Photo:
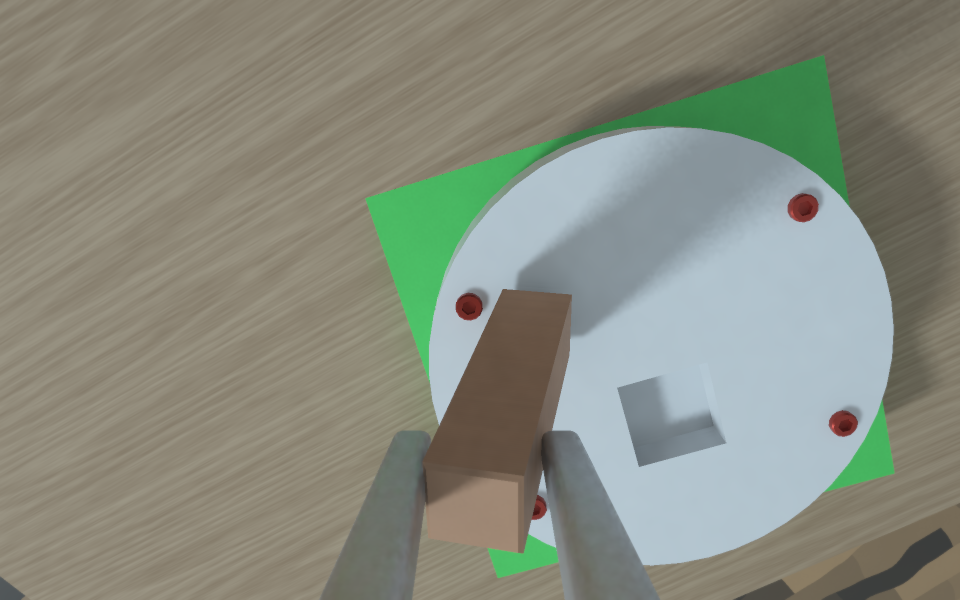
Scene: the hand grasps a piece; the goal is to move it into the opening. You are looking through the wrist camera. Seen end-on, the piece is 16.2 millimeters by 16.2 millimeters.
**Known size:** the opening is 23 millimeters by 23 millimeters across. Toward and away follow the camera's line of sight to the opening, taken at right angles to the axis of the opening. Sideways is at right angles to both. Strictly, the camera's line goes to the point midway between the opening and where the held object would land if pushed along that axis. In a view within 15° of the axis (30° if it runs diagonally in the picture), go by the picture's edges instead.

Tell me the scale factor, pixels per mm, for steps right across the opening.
4.0

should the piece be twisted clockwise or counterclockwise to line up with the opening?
counterclockwise

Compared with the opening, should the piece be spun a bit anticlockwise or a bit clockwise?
anticlockwise

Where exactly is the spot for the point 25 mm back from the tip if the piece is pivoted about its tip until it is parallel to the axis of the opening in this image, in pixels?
(546, 356)

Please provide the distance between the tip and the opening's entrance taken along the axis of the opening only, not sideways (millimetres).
3.3

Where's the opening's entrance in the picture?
(672, 415)

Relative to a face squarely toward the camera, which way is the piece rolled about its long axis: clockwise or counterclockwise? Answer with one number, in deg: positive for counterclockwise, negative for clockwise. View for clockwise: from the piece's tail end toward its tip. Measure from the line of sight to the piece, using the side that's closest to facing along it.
15.5

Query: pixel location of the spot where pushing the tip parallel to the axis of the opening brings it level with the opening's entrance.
(536, 316)

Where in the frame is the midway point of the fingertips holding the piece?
(486, 447)

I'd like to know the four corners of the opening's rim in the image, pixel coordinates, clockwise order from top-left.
(617, 387), (707, 362), (726, 443), (638, 467)

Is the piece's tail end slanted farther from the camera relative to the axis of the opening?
yes

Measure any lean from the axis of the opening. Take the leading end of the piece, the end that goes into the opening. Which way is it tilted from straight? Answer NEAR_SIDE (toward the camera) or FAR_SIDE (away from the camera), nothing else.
NEAR_SIDE

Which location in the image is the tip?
(537, 320)

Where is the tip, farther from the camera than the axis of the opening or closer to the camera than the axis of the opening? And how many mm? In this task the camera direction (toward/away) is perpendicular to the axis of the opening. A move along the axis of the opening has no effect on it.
39.0 mm closer

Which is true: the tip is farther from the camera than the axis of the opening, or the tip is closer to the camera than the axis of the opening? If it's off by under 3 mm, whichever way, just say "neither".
closer

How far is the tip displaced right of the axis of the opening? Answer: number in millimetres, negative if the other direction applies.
-19.5

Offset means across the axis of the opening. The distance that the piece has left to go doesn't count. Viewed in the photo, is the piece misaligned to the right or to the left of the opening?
Left
